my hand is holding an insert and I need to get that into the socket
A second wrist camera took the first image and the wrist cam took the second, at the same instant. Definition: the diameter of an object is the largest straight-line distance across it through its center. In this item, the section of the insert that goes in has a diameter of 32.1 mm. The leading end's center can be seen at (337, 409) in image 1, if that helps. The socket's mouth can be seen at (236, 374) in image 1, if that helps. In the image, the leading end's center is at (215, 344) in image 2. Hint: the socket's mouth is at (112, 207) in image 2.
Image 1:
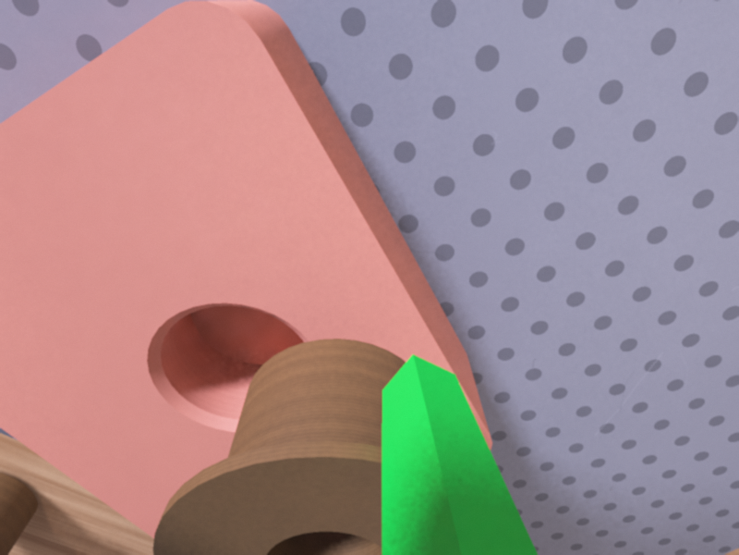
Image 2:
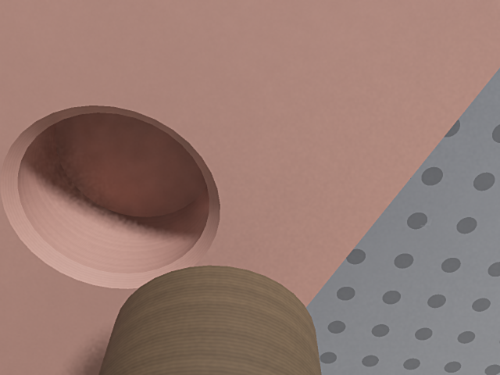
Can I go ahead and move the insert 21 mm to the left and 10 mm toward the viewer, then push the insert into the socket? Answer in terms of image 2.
Yes. It's already straight, so go ahead.
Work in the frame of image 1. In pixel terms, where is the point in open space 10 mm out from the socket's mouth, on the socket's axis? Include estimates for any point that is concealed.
(223, 409)
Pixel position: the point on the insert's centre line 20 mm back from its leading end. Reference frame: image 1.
(330, 519)
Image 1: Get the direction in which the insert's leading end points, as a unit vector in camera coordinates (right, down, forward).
[-0.01, -0.51, 0.86]
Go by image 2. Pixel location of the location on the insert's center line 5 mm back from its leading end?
(213, 369)
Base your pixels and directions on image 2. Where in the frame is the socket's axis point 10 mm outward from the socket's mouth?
(96, 242)
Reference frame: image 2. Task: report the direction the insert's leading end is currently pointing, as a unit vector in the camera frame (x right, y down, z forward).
[-0.01, -0.51, 0.86]
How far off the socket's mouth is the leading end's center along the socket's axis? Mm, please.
16 mm
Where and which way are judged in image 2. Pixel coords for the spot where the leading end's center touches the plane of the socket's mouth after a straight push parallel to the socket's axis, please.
(221, 276)
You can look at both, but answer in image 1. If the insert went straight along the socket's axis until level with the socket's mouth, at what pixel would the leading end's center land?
(341, 349)
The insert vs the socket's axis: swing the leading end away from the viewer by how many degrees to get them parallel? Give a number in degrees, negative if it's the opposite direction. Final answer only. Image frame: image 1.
0
